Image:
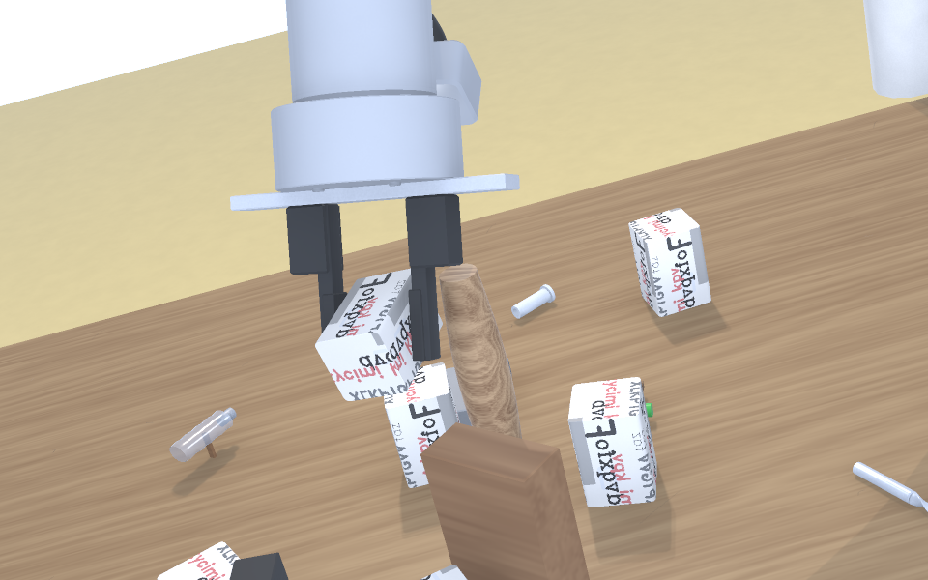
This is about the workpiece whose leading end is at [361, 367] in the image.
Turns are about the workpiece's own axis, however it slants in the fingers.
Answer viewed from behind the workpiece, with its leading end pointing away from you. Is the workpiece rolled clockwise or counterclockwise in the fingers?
clockwise
